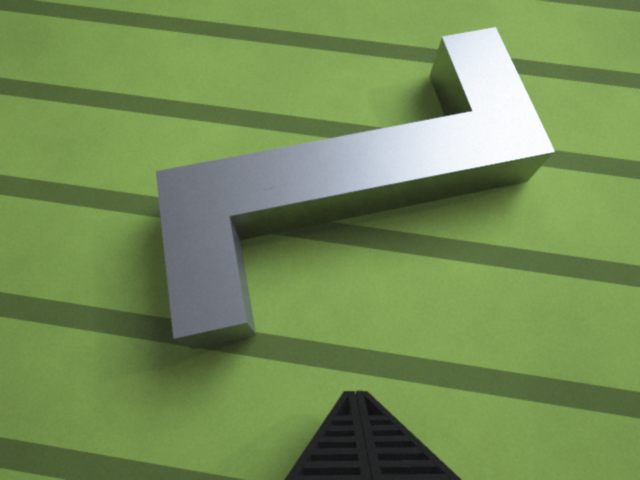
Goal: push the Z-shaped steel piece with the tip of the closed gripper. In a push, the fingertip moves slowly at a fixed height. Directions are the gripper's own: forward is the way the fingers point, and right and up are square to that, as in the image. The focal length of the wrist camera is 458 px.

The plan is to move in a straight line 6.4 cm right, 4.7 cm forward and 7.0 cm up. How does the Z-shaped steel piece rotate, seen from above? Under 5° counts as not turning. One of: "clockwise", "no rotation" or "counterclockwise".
counterclockwise

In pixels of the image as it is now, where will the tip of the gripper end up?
(536, 133)

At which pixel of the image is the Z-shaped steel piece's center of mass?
(354, 176)

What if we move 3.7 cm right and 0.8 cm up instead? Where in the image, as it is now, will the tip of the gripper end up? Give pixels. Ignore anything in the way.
(495, 371)
